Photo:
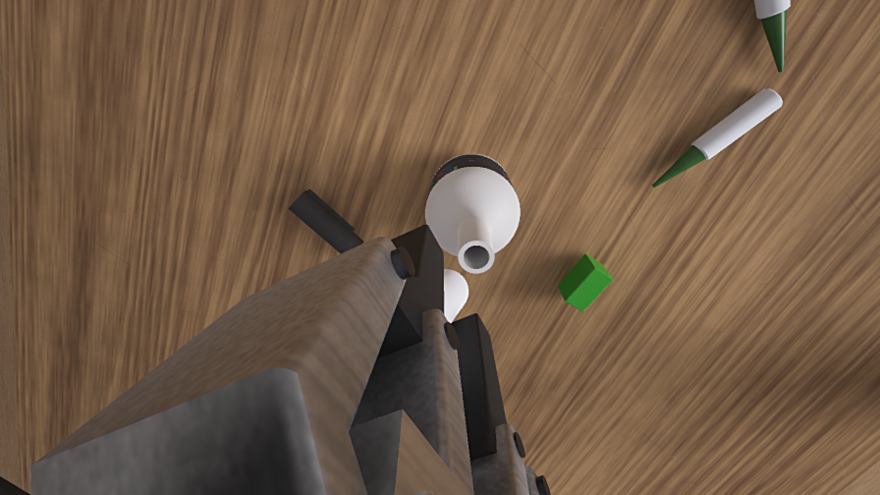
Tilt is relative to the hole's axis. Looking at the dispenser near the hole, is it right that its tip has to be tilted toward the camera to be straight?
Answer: Yes

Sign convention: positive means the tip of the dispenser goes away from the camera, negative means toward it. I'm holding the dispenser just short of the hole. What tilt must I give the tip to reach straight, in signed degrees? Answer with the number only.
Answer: -21

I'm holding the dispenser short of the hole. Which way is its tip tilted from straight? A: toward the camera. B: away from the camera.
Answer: B

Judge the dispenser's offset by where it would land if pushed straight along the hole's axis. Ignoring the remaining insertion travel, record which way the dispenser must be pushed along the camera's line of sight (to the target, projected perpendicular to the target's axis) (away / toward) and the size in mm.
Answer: Away, 1.2 mm

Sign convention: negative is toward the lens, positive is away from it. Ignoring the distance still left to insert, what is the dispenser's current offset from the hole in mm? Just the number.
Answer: -1.2

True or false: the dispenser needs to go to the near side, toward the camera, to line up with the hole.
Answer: False

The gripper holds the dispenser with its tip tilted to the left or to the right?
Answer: The tip is tilted to the right.

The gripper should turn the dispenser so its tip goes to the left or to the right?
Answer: So the tip goes to the left.

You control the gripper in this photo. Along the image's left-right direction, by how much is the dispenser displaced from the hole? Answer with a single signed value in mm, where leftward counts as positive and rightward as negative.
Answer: +7.0 mm

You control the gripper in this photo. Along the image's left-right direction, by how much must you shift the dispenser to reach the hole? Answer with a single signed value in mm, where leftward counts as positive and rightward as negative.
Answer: -7.0 mm
